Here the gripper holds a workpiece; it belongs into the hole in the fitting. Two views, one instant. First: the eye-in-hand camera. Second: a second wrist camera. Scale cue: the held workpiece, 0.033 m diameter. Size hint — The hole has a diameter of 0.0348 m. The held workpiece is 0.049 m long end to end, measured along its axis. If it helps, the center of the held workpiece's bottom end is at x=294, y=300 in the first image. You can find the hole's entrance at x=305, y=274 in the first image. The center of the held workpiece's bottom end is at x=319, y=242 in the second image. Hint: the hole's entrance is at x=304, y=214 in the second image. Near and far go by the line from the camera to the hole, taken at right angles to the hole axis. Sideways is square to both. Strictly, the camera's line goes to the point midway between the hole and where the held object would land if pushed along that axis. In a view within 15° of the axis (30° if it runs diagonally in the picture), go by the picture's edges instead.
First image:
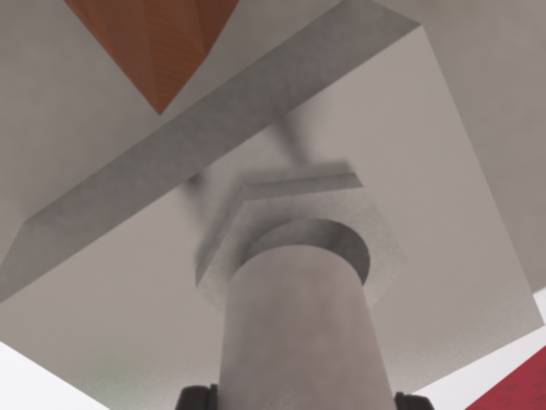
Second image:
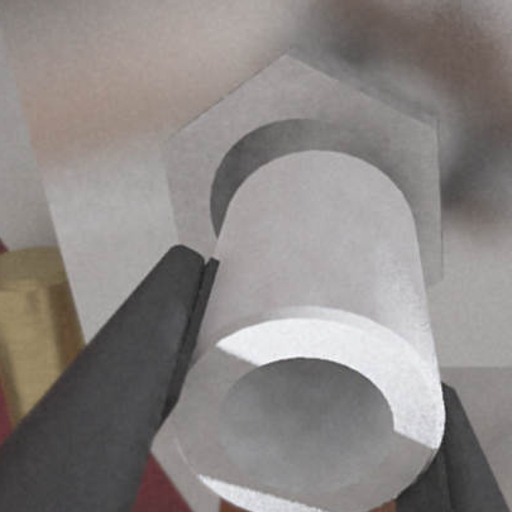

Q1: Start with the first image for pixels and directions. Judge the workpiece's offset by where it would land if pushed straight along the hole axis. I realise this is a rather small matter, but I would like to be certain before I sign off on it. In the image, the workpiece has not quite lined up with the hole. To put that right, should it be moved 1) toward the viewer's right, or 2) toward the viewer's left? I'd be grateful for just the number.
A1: 1
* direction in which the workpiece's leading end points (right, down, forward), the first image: [-0.02, -0.52, 0.85]
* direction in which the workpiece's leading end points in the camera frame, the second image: [0.00, -0.52, 0.85]
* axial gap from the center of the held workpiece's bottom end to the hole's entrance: 8.4 mm
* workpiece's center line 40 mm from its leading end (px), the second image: x=309, y=384
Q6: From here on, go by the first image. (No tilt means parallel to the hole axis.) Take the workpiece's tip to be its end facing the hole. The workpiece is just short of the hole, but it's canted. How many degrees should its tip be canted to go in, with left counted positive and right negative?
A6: +7.3°
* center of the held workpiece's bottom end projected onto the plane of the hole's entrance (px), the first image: x=288, y=277
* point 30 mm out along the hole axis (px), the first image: x=336, y=370
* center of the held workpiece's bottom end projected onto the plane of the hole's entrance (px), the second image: x=326, y=224
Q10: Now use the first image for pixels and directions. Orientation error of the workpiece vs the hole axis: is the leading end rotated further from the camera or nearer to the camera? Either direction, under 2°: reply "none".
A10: further
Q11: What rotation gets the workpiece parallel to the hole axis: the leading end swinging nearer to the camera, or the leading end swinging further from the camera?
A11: nearer
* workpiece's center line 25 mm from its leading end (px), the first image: x=302, y=388
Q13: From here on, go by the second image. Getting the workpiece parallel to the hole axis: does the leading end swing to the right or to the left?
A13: right
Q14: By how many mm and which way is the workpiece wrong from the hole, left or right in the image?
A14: 4.4 mm right
